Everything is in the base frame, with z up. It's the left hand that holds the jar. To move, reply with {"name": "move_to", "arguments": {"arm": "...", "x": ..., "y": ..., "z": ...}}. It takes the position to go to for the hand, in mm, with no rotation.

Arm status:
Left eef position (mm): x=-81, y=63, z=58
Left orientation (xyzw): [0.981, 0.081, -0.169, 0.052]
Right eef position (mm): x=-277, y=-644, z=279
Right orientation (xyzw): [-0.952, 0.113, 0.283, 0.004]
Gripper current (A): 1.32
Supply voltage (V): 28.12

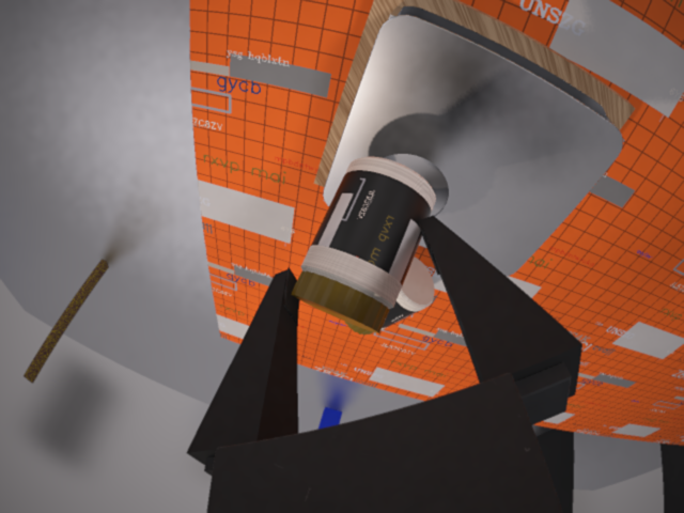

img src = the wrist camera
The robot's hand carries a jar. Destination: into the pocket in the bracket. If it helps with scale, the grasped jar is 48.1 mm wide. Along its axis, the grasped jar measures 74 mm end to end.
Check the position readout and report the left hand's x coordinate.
-81 mm
